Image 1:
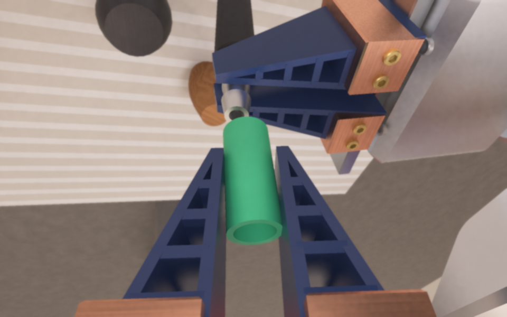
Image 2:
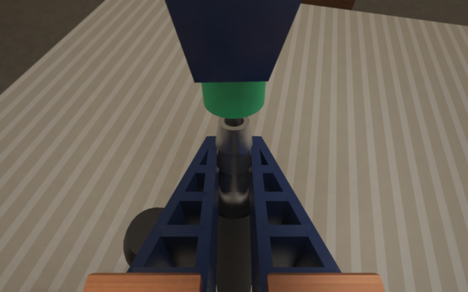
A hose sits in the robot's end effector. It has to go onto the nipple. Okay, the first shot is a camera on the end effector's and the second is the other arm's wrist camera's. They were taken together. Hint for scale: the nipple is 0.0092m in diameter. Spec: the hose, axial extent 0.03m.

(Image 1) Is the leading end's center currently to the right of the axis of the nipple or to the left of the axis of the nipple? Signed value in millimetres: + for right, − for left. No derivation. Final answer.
2.4
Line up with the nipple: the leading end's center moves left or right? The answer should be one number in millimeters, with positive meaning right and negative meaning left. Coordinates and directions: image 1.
-2.4
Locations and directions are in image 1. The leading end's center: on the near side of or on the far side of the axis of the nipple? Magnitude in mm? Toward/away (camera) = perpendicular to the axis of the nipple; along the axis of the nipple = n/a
far side, 0.1 mm
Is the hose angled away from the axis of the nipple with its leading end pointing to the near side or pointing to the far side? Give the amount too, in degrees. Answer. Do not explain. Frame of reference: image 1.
near side, 1.4°
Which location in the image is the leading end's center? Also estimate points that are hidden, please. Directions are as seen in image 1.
x=245, y=132
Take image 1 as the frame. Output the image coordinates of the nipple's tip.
x=236, y=115
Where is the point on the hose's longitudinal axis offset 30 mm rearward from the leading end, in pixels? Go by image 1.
x=254, y=231
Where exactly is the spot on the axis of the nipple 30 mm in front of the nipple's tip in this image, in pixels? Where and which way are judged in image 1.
x=238, y=203
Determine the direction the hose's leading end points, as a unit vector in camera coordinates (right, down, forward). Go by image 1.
[-0.09, -0.78, 0.62]
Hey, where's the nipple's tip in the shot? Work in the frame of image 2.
x=234, y=120
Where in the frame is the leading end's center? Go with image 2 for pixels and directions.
x=234, y=100
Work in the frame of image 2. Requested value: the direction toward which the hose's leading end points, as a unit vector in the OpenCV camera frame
[0.02, 0.72, 0.69]
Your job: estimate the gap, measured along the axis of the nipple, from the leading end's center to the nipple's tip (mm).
6.9 mm
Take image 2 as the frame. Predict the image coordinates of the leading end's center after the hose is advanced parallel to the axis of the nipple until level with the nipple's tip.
x=234, y=126
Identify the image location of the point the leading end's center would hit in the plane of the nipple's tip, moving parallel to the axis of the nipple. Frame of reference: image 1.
x=244, y=115
